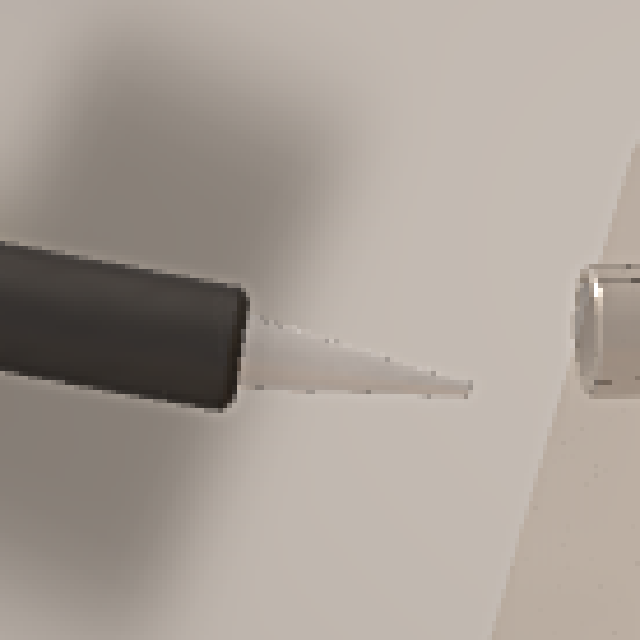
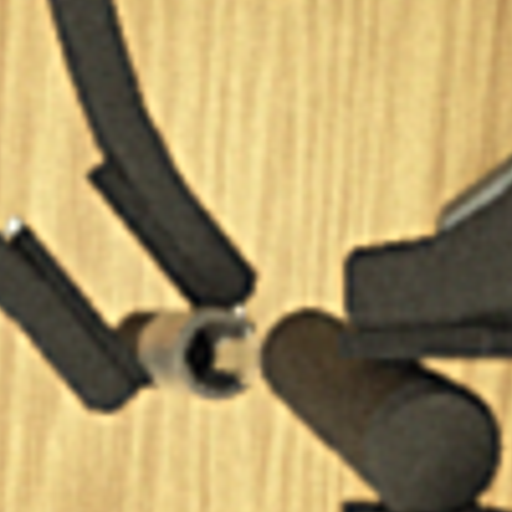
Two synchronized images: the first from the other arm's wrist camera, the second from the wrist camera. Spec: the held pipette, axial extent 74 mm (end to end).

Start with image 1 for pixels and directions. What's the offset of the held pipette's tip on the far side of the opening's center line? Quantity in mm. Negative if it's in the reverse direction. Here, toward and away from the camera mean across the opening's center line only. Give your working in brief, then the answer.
Image 1: tip at (468, 389), opening at (585, 330)
Image 2: tip at (277, 334), opening at (219, 354)
Let g be the gap along the axis, d the offset away from image 1's camera, and s the offset downward in image 1
s ≈ 5.0 mm
In image 1 it looks 10.4 mm out along the axis: 0.98 g + 0.19 d = 10.4
In image 2 it looks 6.7 mm out along the axis: 0.27 g + 0.74 d + 0.62 s = 6.7
Solving: g = 10.4 mm, d = 1.1 mm
Answer: +1.1
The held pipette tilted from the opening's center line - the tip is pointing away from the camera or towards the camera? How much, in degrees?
1° away
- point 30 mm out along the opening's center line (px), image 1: (245, 334)
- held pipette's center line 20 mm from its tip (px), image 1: (244, 351)
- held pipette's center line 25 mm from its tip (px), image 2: (315, 362)
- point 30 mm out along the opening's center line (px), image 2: (293, 362)
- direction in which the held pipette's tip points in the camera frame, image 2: [-0.18, -0.10, 0.98]
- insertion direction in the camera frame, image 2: [-0.32, 0.00, 0.95]
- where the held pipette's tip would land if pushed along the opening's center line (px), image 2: (252, 333)
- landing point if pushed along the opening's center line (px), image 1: (584, 387)
